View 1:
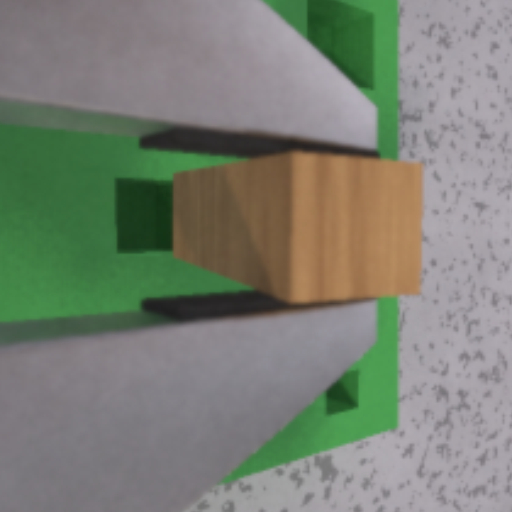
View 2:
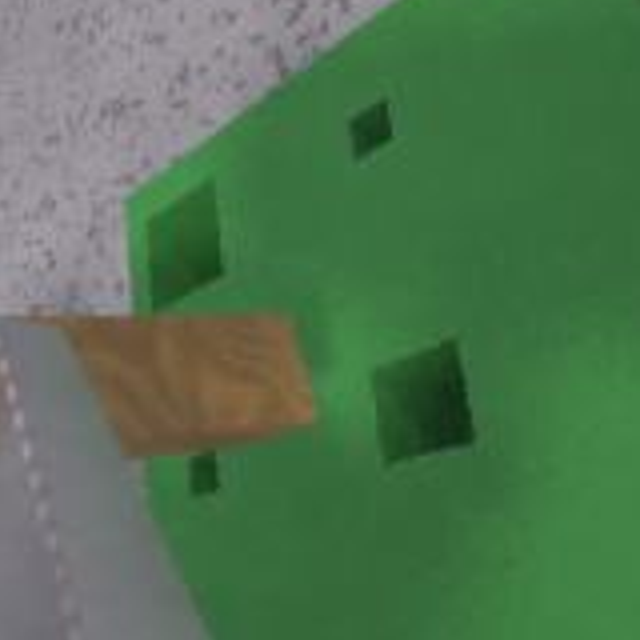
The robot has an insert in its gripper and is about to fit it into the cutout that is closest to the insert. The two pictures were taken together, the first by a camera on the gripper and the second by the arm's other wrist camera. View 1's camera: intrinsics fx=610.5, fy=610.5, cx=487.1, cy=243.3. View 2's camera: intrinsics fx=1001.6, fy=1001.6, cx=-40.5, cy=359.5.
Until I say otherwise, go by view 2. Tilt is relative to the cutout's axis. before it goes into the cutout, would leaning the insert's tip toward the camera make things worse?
no
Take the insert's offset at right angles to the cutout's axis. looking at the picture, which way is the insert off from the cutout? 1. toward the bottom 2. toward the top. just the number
1
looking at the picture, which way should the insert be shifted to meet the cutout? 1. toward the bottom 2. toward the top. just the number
2
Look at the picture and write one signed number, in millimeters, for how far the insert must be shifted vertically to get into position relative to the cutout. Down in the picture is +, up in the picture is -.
-1.3 mm
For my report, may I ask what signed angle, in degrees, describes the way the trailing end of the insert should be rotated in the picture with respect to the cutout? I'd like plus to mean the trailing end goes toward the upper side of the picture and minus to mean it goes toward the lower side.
+10°
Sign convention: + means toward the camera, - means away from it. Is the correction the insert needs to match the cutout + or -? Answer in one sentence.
The correction is -.
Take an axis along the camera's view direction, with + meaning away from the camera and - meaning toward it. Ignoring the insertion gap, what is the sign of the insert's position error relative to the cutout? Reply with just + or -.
-
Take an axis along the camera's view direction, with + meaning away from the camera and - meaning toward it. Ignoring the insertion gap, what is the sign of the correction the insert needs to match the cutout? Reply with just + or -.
+
